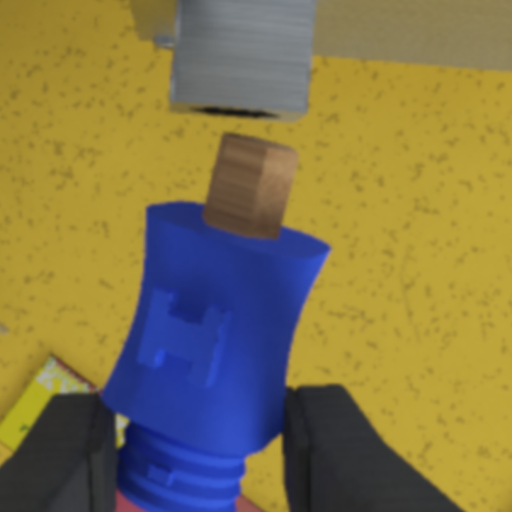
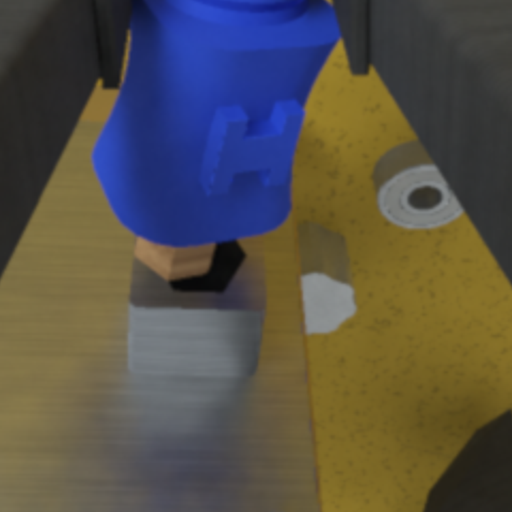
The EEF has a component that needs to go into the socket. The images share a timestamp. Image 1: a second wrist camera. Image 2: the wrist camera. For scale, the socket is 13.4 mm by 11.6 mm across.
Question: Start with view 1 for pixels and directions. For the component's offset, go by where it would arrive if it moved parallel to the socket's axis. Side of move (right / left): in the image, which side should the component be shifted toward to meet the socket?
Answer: Left
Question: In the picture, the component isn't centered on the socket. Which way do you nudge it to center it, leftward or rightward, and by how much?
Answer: Leftward, 3.8 mm
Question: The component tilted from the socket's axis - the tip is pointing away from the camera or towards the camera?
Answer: towards
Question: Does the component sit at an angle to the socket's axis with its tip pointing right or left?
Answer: right
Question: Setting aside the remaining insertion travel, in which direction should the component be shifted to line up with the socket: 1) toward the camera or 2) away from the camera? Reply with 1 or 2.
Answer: 2
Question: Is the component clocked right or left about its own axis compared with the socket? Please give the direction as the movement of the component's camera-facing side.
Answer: left
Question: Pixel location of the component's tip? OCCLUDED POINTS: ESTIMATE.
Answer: (260, 141)
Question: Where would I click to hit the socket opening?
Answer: (235, 112)
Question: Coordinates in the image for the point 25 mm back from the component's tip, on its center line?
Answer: (217, 315)
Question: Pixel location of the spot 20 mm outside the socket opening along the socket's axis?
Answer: (223, 258)
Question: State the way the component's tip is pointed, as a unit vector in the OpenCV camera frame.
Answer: [0.23, -0.96, -0.14]
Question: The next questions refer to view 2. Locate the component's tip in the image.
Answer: (173, 249)
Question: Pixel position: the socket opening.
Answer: (199, 254)
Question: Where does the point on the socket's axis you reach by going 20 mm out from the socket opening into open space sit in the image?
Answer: (207, 153)
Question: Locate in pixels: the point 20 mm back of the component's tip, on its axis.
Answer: (204, 126)
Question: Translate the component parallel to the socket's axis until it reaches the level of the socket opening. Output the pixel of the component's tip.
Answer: (172, 267)
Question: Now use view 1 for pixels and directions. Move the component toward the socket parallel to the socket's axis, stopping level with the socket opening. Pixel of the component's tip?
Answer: (263, 113)
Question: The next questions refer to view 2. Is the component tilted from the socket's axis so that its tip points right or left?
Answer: left
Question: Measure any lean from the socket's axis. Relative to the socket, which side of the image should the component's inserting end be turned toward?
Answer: Right
